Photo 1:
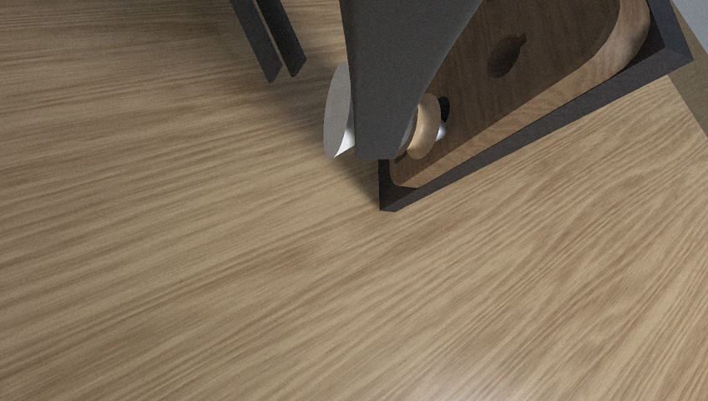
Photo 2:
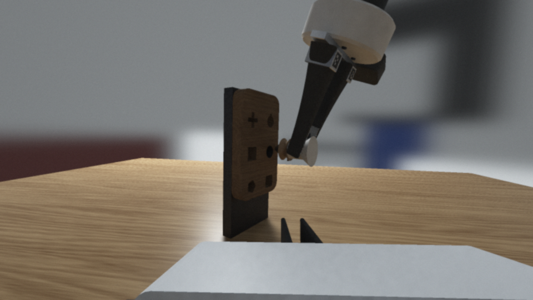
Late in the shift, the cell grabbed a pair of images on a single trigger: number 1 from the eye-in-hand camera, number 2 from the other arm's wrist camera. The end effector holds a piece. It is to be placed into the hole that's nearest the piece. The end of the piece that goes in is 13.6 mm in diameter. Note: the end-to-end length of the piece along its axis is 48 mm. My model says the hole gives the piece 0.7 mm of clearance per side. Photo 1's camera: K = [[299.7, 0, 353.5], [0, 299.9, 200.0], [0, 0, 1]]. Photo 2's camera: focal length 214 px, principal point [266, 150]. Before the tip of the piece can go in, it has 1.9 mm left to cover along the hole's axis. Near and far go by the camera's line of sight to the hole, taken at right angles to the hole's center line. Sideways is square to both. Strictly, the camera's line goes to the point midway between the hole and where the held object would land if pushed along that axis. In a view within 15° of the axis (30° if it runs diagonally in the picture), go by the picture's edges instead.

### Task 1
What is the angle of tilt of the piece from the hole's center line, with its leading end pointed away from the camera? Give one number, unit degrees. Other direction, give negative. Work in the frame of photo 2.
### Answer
-2
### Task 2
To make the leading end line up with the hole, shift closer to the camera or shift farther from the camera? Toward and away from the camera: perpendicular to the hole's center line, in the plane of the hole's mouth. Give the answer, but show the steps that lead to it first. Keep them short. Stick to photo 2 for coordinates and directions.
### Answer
Photo 2: leading end at [275, 148], hole at [269, 151]
Photo 1: leading end at [442, 130], hole at [439, 113]
Let g be the gap along the axis, d the offset away from photo 2's camera, and s the offset downward in photo 2
s ≈ -4.6 mm
In photo 2 it looks 7.3 mm out along the axis: 0.84 g + 0.54 d + 0.01 s = 7.3
In photo 1 it looks 6.4 mm across the axis (down is positive): 0.84 d + 0.54 s = 6.4
Solving: g = 1.9 mm, d = 10.6 mm
So: closer
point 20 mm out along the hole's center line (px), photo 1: [399, 104]
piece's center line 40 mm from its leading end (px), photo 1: [354, 115]
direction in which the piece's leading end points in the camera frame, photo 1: [0.94, 0.07, 0.34]
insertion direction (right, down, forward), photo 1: [0.94, 0.10, 0.34]
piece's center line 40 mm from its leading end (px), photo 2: [306, 151]
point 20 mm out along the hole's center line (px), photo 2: [284, 153]
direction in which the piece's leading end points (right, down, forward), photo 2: [-0.84, -0.08, 0.53]
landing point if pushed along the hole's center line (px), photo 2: [274, 148]
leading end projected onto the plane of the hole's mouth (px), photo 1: [446, 131]
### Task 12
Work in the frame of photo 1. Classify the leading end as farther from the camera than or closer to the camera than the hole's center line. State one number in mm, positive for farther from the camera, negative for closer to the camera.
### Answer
-9.4
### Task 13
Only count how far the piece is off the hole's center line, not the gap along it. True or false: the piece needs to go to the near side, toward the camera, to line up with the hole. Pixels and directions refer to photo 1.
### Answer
False
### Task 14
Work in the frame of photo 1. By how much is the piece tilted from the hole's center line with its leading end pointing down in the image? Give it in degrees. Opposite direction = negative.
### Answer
-2
